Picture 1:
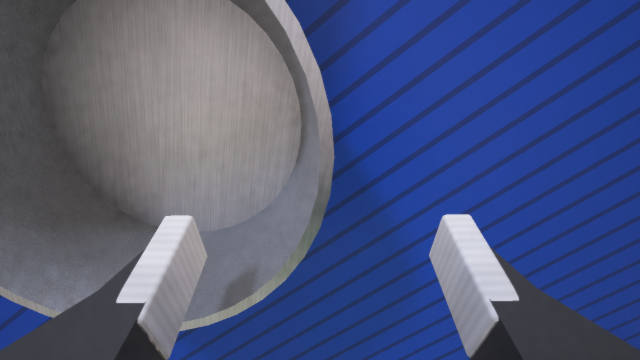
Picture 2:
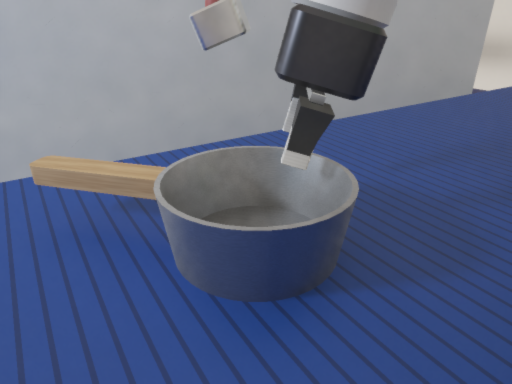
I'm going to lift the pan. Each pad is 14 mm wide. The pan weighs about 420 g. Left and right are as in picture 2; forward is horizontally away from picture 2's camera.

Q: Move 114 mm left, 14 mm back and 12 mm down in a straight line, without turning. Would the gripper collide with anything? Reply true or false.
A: true
